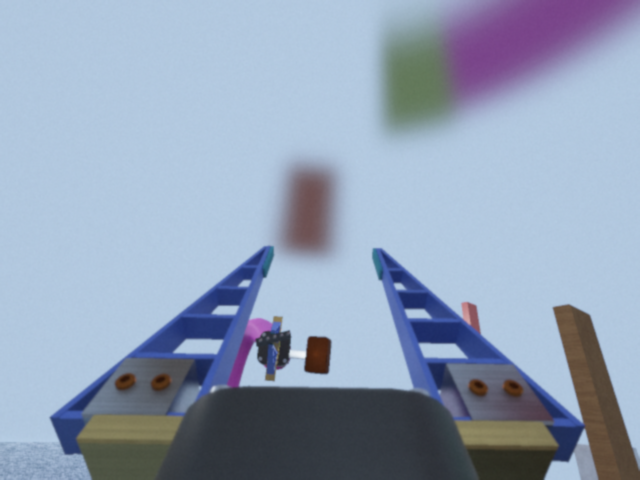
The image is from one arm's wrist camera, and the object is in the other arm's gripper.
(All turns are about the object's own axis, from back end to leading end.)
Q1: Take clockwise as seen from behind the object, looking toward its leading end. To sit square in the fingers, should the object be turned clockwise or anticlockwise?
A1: anticlockwise
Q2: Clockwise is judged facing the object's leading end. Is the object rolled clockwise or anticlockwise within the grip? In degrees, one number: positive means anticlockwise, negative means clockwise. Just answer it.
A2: 19
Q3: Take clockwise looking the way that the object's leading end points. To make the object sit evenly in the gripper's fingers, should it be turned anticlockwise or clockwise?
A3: anticlockwise
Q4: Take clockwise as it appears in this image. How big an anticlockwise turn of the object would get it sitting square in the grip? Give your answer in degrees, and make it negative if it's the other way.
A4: -19
